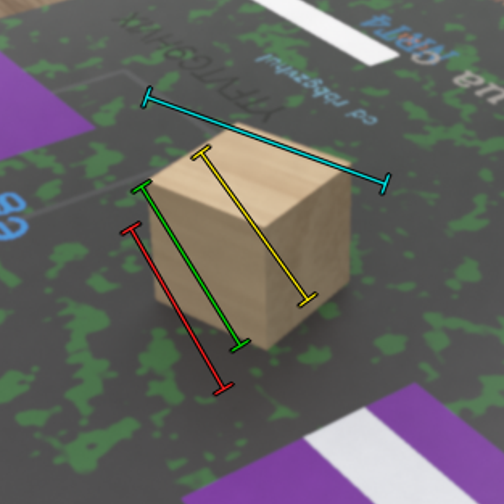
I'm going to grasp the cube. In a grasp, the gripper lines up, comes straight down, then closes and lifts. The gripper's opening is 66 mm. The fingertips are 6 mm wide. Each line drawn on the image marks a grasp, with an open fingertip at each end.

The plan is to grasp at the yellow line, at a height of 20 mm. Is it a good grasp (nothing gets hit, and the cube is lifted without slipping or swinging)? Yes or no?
Yes
